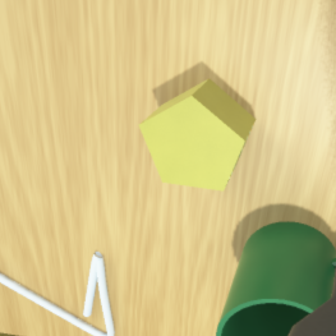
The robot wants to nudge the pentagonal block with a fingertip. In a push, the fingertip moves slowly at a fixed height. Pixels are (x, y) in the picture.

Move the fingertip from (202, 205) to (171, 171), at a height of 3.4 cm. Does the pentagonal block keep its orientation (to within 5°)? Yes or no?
No
